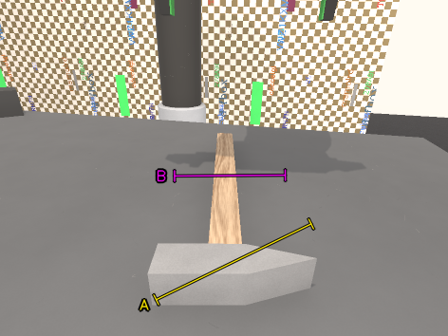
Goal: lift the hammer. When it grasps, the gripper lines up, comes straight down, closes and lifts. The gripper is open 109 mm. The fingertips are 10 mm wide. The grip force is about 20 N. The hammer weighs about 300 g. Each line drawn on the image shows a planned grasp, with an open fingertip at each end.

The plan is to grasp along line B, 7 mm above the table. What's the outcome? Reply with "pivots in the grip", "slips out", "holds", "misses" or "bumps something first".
pivots in the grip
